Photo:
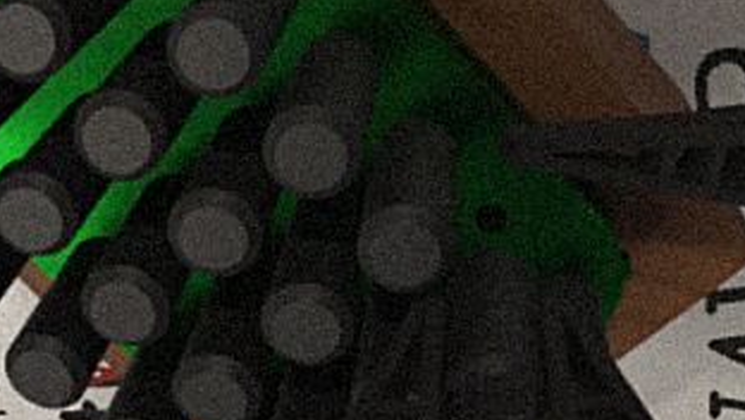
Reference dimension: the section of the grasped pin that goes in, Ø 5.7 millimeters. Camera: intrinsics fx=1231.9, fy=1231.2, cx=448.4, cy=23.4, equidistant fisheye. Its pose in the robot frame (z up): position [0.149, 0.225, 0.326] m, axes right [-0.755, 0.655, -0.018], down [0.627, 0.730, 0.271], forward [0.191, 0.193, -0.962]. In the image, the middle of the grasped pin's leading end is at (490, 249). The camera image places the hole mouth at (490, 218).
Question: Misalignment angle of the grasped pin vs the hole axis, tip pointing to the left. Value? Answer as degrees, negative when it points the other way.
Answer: 0
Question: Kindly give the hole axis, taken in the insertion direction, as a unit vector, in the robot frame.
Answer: [0.00, 0.00, -1.00]
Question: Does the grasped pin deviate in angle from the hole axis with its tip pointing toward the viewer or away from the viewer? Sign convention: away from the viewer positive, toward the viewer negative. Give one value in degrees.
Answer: 4
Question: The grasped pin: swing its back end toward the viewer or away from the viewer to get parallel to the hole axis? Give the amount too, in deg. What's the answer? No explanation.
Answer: 4° away
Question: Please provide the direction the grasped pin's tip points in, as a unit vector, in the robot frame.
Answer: [0.05, 0.06, -1.00]
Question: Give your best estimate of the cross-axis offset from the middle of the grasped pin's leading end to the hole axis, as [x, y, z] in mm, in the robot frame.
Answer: [-0.6, -0.4, 0.0]
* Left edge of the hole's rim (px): (474, 219)
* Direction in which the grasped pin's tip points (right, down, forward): [0.02, -0.20, 0.98]
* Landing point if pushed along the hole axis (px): (489, 222)
